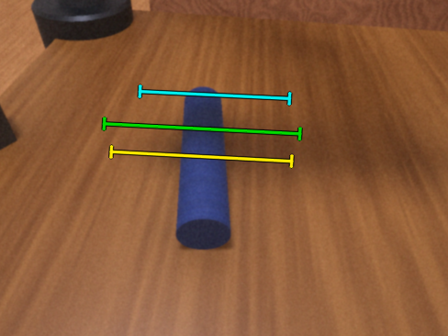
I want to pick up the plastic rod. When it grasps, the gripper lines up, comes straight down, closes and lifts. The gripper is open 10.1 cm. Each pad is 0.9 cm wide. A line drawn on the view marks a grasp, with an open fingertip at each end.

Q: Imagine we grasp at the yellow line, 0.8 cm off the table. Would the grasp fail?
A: No
